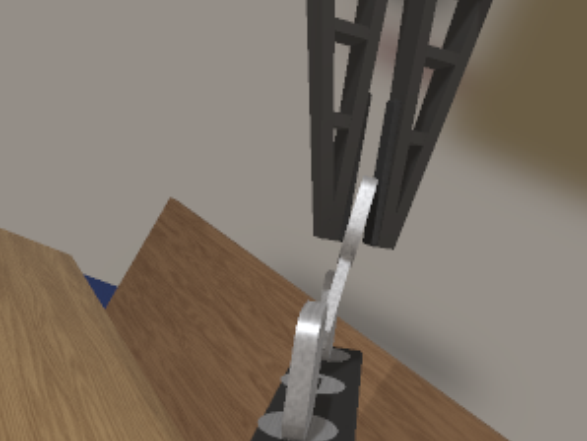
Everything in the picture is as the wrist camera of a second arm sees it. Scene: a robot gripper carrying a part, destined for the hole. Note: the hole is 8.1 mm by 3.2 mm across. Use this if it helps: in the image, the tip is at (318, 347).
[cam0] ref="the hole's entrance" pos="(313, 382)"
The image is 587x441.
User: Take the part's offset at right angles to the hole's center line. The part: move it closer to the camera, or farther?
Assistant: Closer
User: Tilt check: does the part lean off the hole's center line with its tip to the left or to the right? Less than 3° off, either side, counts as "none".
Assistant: left
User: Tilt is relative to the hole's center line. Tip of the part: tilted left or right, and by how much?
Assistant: Left by 9.8°
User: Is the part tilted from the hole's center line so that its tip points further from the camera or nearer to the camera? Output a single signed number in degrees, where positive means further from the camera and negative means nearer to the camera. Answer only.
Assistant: -22.3
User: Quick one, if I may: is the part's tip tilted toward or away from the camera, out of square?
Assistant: Toward
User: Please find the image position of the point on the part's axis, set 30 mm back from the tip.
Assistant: (357, 220)
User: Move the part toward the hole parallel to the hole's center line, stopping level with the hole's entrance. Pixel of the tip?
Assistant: (314, 376)
